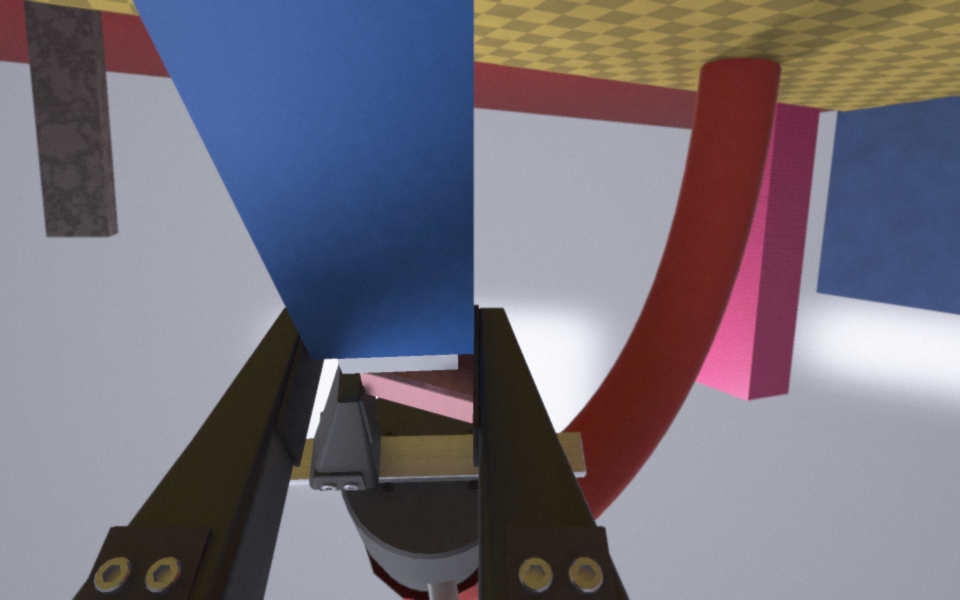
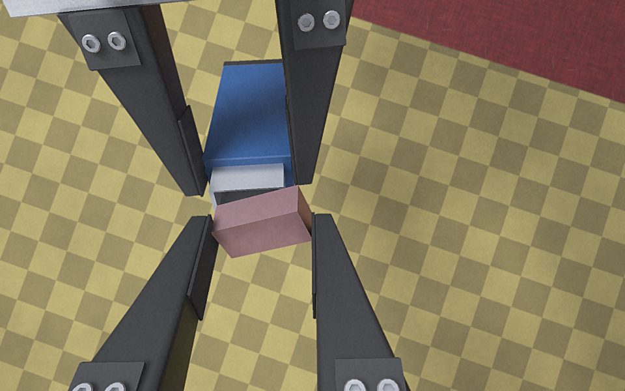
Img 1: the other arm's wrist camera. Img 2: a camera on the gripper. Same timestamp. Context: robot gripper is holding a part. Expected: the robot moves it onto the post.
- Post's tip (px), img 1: [401, 349]
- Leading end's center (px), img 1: [429, 361]
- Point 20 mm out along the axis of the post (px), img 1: [408, 382]
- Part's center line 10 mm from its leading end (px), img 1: [430, 377]
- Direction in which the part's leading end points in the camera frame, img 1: [0.07, -0.55, -0.83]
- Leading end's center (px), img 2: [265, 209]
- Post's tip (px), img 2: [248, 200]
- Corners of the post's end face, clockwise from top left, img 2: [208, 191], [283, 186], [285, 208], [214, 213]
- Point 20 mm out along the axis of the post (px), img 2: [245, 237]
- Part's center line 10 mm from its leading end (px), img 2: [263, 228]
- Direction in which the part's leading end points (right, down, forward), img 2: [-0.01, -0.70, 0.72]
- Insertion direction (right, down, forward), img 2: [-0.06, -0.70, 0.71]
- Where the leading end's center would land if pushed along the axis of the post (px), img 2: [265, 198]
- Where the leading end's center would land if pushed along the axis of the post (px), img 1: [428, 350]

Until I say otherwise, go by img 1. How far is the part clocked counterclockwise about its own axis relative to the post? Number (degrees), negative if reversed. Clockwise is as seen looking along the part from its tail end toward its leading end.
18

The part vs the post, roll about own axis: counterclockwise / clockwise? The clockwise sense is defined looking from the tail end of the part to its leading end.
Counterclockwise

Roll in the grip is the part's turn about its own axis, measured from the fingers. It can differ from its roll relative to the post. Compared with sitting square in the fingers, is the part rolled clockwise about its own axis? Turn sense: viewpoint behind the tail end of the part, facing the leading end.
No

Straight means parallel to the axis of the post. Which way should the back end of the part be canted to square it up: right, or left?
It should be canted right.

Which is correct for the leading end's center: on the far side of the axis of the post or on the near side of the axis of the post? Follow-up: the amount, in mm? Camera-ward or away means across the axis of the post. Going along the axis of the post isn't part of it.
Near side, 1.6 mm

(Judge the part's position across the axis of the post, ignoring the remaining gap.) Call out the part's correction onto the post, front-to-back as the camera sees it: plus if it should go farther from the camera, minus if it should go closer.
+1.6 mm

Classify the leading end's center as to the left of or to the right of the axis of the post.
Right

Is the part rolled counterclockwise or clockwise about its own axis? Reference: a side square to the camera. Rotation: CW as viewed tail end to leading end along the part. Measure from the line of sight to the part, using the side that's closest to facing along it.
Counterclockwise

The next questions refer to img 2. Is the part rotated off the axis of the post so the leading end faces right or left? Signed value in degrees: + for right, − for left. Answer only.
3
